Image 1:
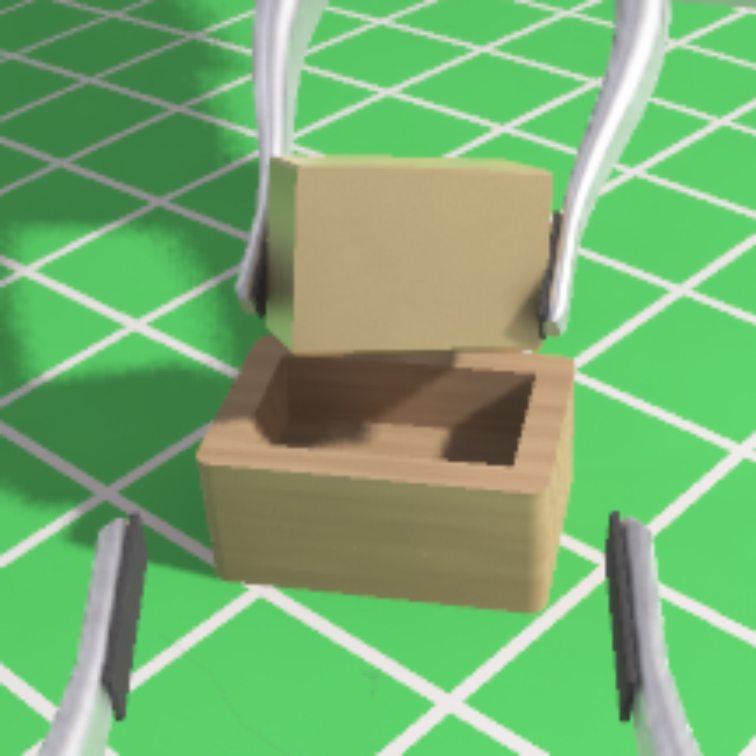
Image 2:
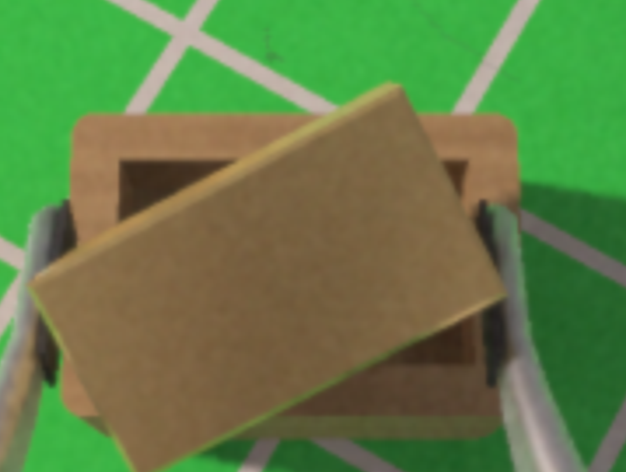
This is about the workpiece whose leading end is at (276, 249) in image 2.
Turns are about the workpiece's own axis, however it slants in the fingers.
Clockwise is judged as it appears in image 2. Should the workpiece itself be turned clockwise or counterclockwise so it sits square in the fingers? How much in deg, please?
Clockwise, 28°
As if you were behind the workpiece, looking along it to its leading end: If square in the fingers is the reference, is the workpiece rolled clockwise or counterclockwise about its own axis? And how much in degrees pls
Counterclockwise, 28°
